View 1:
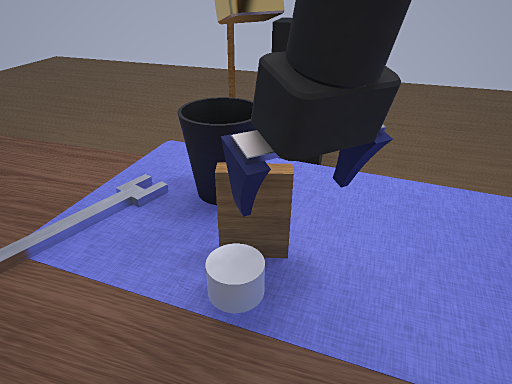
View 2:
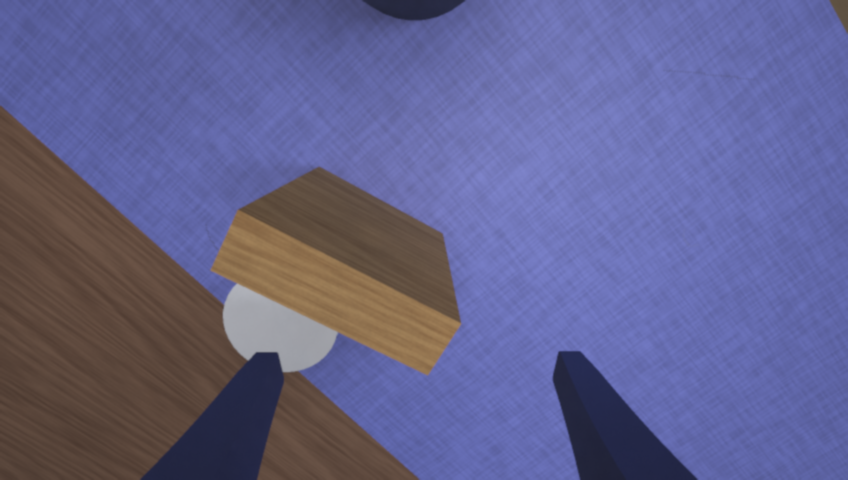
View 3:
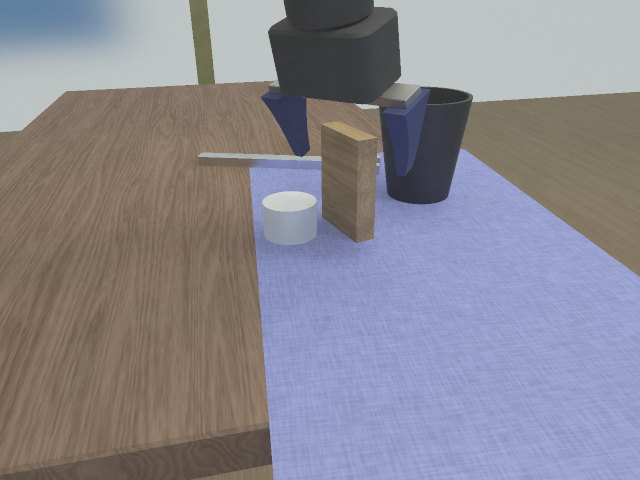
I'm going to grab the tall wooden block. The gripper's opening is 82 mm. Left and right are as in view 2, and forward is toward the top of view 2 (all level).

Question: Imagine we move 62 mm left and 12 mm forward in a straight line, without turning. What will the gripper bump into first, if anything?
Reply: The tall wooden block
